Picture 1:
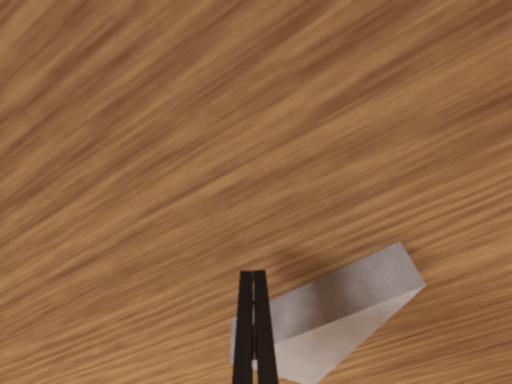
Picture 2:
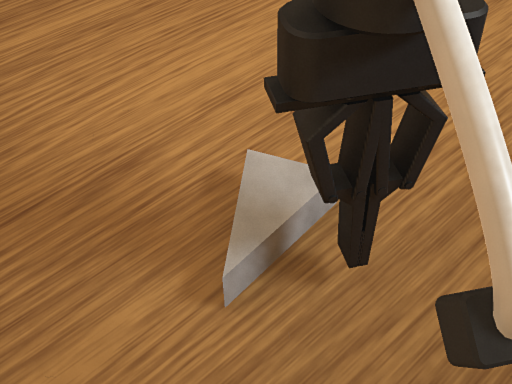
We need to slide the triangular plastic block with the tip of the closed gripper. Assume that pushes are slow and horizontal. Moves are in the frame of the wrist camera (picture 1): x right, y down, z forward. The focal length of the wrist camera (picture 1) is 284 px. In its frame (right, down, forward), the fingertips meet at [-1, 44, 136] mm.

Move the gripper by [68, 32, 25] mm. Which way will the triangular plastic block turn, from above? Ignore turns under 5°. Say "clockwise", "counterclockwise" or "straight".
clockwise

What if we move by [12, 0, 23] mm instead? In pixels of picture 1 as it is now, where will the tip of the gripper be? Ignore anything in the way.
[274, 271]

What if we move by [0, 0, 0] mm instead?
[253, 284]

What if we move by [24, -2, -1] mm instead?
[302, 280]

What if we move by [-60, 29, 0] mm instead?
[128, 345]

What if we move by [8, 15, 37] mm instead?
[267, 288]

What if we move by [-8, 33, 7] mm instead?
[237, 345]
